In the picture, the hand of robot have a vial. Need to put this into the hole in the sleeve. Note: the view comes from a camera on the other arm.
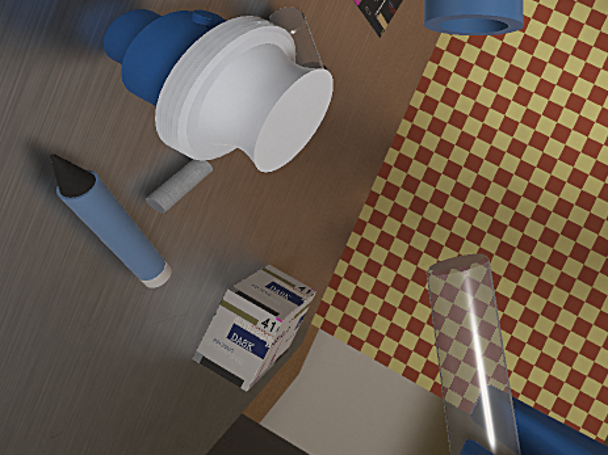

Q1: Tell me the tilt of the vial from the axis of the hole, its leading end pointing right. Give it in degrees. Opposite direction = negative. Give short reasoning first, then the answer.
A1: Leading end at (457, 261)
30 mm back along its center line: (474, 374)
If it were straight, that would be at (456, 373)
The difference has a component of 18.2 px right
At about 3.54 px/mm, that's 18.2 / 3.54 = 5.1 mm
Its back end leans asin(5.1 / 30) = 10° that way, so its leading end points left
=> -10
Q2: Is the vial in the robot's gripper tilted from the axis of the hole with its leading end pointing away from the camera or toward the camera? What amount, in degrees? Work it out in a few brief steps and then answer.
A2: If it were straight, the vial would be seen about 105° from end-on
It's seen about 100° from end-on
Its back end leans 105 - 100 = 5° toward the camera, so its leading end points away from the camera
=> Away, 5°
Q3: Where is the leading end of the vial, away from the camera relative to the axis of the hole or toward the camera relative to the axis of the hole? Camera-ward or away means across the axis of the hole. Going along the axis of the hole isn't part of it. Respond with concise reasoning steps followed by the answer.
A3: Leading end at (457, 261), hole at (473, 26)
Gap along the axis ≈ 70.2 mm
Pushed straight in, it lands at (460, 30)
Its miss has a component of 4.4 px away from the camera
Scale that way ≈ 0.66 px/mm
Offset = 4.4 / 0.66 = 6.7 mm
=> Away
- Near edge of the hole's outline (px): (474, 18)
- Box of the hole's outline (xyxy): [439, 18, 508, 33]
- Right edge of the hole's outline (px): (508, 26)
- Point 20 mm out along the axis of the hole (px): (473, 91)
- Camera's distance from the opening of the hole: 14.3 cm
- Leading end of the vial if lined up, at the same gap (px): (472, 268)
